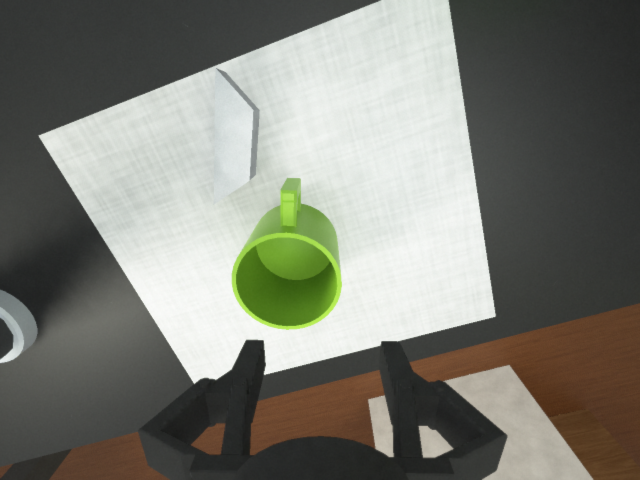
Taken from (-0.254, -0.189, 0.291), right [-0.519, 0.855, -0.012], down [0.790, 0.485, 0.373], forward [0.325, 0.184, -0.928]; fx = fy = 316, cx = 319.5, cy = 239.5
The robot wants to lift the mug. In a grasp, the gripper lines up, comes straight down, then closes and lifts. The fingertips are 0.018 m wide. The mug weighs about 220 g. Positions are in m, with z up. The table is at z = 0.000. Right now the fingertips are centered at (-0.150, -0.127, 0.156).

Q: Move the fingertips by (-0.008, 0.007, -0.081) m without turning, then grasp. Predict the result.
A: It's held firmly, and lifts cleanly.

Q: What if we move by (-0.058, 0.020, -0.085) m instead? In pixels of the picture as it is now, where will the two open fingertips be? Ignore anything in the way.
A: (344, 230) and (428, 230)

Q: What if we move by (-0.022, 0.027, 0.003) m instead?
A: (328, 349) and (446, 351)
